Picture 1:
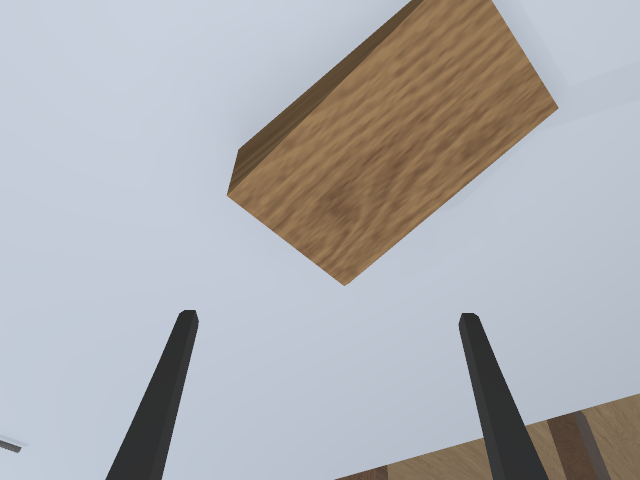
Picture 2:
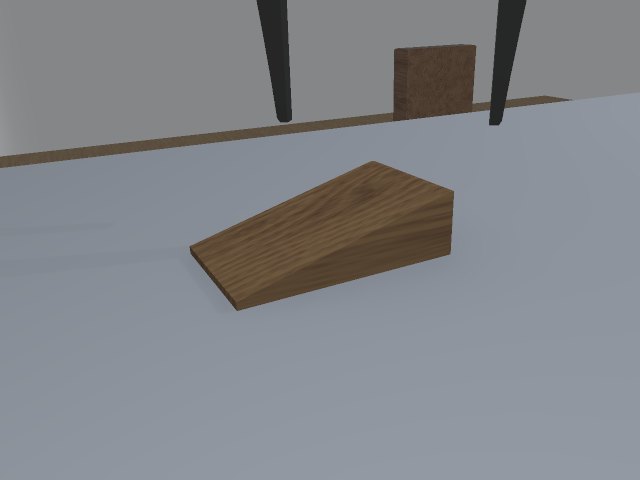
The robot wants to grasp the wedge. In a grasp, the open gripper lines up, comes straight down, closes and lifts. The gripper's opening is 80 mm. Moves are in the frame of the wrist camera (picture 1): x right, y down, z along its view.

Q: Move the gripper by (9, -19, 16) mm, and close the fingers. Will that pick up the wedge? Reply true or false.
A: false

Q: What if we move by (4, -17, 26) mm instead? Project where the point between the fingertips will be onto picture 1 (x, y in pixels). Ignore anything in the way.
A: (339, 259)

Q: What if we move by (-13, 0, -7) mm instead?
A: (283, 320)

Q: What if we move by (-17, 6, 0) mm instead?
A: (272, 337)

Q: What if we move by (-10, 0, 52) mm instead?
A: (301, 296)

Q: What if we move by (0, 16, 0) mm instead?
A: (326, 369)

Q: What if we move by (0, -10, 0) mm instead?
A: (328, 284)
